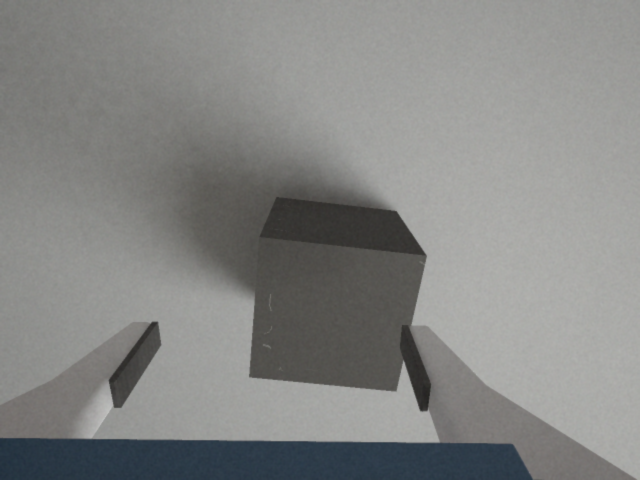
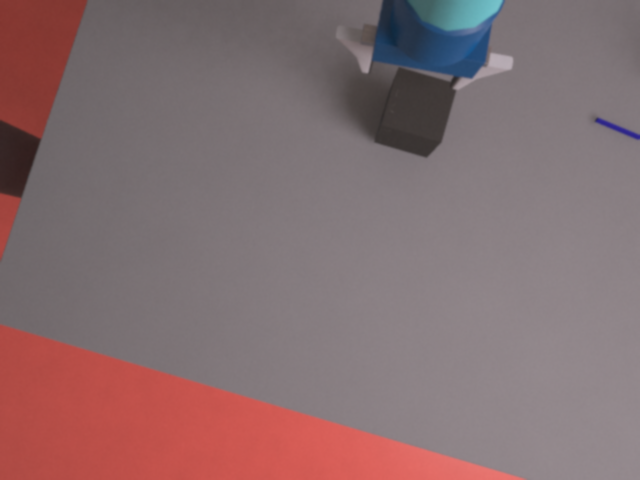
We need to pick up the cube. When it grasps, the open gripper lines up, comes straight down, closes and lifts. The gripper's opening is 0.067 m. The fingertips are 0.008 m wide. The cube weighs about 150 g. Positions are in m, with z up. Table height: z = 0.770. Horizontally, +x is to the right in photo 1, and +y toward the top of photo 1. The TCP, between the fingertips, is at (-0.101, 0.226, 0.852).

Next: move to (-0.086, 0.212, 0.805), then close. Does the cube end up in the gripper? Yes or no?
Yes

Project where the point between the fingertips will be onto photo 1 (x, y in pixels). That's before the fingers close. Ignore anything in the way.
(329, 299)

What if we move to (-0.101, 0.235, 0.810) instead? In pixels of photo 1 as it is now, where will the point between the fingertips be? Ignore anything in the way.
(290, 251)
